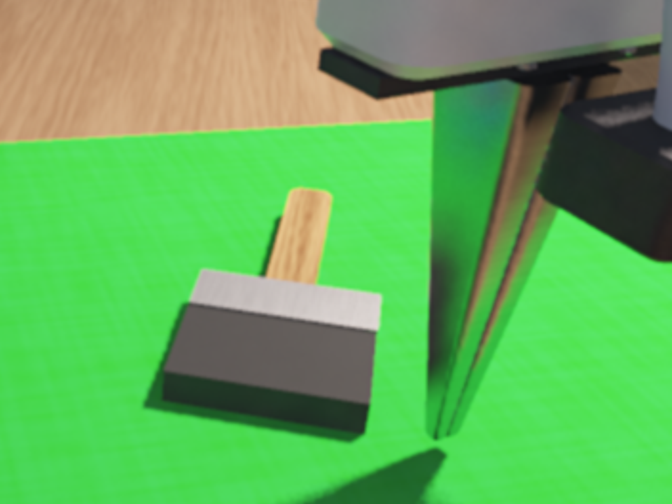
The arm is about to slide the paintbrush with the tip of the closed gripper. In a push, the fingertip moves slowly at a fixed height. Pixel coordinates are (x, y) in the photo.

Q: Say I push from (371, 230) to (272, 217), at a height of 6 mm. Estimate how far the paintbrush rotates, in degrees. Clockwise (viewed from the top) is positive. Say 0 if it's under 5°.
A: -15
